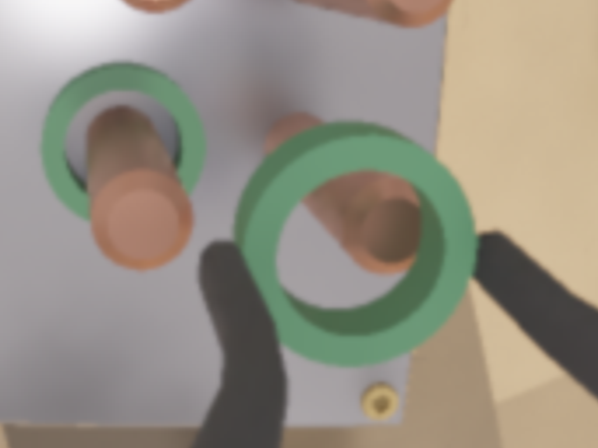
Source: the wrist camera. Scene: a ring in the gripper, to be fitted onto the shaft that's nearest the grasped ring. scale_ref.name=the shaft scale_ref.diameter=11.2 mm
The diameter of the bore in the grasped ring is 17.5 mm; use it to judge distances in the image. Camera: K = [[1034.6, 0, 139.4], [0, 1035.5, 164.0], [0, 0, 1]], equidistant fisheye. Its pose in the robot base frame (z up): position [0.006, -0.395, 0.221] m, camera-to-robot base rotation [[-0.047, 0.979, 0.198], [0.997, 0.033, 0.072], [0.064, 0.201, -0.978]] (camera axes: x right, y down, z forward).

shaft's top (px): [394, 231]
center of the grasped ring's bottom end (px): [344, 232]
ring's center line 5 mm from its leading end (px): [355, 246]
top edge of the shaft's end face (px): [396, 197]
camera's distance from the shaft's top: 11.5 cm
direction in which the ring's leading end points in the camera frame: [-0.04, -0.22, 0.97]
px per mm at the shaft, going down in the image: 8.8
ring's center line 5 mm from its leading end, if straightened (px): [356, 244]
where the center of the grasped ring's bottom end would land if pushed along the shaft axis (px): [339, 227]
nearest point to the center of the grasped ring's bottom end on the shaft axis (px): [400, 236]

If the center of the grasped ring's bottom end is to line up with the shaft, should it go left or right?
right

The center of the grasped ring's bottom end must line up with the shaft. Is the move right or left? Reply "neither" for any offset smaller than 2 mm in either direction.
right

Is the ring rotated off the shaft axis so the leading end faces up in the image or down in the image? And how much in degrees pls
1° up

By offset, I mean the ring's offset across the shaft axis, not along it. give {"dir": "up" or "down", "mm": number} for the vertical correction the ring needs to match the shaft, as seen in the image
{"dir": "down", "mm": 1}

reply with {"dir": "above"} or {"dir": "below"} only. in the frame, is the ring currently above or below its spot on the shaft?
{"dir": "above"}

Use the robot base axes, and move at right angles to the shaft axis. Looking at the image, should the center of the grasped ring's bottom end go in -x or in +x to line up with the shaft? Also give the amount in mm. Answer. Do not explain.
0 mm

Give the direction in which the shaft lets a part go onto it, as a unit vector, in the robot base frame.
[0.00, 0.00, -1.00]

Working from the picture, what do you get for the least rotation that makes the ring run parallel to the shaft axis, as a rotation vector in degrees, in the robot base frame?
[-1, -1, 0]
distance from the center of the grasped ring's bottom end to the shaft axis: 6 mm
